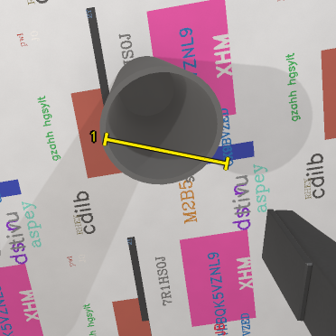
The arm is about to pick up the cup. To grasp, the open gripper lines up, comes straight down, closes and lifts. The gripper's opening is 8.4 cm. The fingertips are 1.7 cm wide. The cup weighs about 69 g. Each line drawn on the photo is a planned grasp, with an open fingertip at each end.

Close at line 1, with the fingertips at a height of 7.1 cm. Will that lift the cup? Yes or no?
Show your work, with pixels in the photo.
Open fingertips: (105, 139) and (226, 163)
Way in: a finger hits the cup at (106, 153).
Answer: No
